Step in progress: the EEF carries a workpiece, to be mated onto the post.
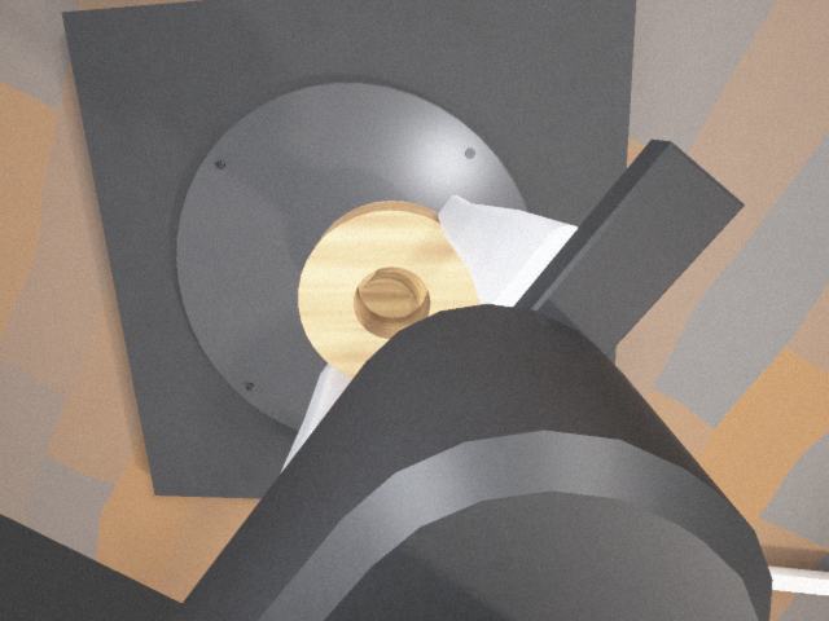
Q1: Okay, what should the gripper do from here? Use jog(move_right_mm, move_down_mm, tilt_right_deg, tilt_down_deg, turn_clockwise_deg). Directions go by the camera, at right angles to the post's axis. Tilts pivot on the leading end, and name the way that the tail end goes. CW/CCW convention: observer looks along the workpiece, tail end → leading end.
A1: jog(-4.3, 11.4, -8, -5, 0)

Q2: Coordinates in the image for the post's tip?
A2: [384, 311]

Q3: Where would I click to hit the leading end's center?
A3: [393, 285]

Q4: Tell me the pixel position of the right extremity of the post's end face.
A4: [411, 312]

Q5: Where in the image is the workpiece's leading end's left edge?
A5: [308, 286]

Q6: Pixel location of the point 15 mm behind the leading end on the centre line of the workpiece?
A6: [392, 300]

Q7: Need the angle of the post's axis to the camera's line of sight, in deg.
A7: 18°

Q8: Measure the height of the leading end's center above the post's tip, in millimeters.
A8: 8.1 mm

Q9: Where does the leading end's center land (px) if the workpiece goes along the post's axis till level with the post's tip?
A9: [396, 280]
